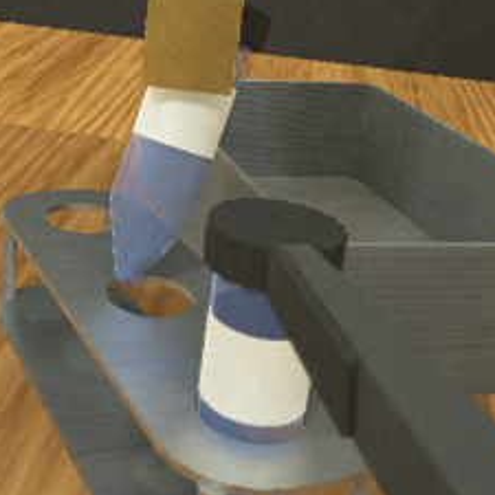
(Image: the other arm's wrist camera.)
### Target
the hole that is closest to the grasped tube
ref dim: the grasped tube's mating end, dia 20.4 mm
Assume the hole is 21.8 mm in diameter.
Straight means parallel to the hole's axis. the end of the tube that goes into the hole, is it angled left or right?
left
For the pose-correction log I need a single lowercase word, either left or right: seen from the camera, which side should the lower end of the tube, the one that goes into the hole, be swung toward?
right
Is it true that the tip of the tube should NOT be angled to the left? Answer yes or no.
yes
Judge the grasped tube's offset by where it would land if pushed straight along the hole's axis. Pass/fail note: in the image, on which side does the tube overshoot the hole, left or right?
Left
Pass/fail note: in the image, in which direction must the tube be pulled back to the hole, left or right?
Right
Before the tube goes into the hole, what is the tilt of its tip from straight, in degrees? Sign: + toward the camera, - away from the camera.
+16°
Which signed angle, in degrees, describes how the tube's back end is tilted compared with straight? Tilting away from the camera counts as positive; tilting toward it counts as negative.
+16°
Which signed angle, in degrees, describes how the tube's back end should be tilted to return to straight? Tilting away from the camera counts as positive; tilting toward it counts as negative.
-16°
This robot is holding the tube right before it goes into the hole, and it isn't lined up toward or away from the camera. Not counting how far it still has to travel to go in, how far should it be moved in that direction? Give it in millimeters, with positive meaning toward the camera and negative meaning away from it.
+3 mm
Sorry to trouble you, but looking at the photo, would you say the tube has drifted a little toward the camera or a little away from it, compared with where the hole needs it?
away
